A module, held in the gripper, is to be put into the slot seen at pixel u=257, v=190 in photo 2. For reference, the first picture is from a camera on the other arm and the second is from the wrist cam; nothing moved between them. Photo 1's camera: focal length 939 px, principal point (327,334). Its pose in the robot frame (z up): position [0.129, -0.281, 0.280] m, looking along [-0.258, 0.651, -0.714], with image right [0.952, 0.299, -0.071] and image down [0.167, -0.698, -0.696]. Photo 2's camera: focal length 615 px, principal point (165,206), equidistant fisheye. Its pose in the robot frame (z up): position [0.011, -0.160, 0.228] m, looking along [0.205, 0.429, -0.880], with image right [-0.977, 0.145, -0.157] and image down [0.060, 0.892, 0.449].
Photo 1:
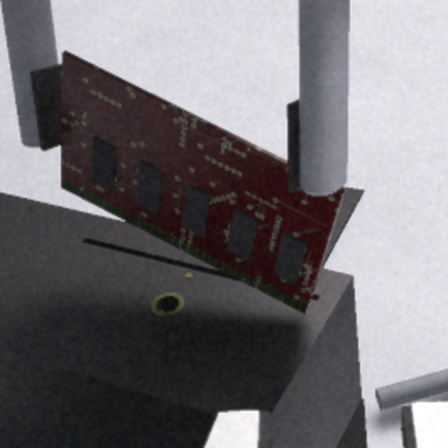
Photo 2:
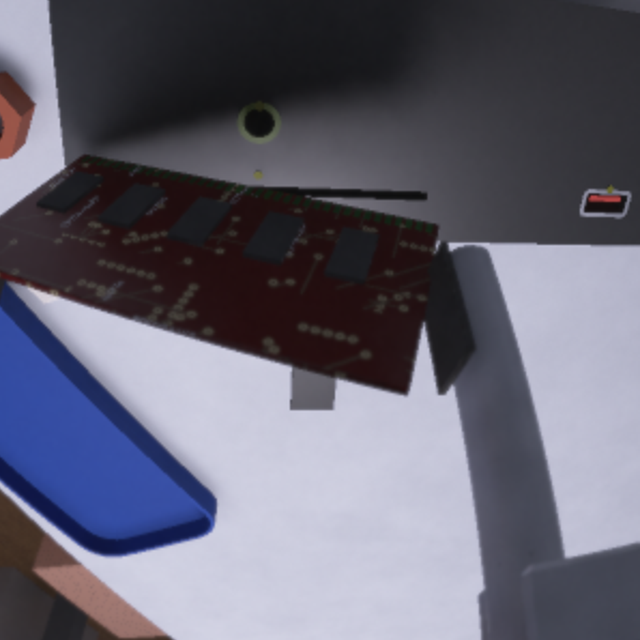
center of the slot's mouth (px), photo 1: (195,267)
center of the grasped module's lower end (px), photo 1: (182,248)
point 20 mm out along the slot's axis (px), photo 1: (183,213)
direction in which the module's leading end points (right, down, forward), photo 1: [-0.22, 0.62, 0.75]
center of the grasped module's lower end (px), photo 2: (247,188)
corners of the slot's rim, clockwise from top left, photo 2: (93,181), (423,191), (422,200), (94,190)
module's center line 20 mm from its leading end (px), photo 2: (209,237)
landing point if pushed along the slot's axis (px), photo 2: (249,163)
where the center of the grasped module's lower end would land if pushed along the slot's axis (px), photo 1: (190,283)

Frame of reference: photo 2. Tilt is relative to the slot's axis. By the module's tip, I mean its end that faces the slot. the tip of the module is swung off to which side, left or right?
right

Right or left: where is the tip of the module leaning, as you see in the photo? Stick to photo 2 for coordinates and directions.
right

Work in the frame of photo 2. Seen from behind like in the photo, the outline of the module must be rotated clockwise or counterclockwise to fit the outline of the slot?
counterclockwise

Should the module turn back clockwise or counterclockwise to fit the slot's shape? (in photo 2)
counterclockwise

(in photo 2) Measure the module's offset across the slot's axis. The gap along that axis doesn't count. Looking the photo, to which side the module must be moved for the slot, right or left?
Right

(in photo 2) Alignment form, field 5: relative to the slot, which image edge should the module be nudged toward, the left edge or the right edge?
Right edge

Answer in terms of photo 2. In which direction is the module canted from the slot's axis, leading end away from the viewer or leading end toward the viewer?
toward

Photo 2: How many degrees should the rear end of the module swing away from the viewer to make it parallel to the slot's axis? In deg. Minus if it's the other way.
-3

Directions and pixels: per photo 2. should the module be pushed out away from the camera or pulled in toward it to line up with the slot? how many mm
pushed out away from the camera, 6.5 mm

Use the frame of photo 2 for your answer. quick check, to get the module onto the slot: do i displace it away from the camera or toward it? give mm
away from the camera, 6.5 mm

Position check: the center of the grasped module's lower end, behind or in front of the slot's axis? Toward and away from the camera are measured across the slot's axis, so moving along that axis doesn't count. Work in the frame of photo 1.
in front

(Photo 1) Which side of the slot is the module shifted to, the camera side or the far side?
The camera side, 6.5 mm.
